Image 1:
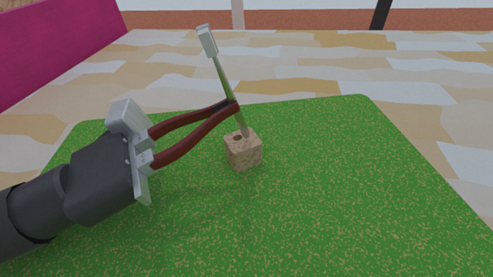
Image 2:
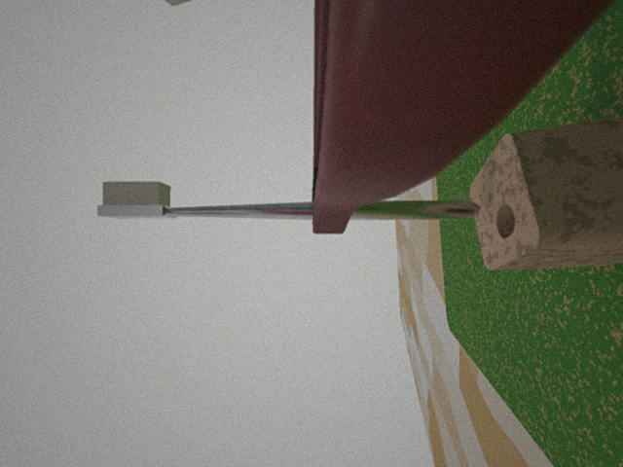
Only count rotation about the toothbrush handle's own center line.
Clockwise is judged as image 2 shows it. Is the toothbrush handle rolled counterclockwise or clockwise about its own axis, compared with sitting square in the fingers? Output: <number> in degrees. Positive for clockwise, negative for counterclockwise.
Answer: 17

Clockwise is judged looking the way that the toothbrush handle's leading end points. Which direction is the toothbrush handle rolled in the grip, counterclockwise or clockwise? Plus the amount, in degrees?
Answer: clockwise, 17 deg

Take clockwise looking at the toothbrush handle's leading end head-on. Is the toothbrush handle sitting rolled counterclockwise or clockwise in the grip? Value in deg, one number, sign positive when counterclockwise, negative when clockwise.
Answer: 17
